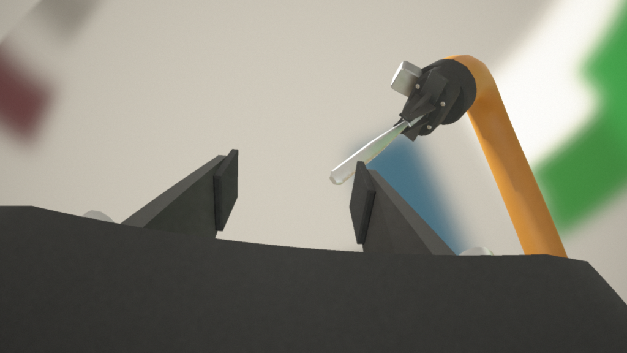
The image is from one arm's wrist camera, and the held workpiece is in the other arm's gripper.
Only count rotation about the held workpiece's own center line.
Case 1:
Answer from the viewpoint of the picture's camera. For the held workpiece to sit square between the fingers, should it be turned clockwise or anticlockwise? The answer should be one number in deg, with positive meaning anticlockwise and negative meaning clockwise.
+23
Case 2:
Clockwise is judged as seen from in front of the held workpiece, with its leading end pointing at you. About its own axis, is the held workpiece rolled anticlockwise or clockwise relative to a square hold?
Clockwise
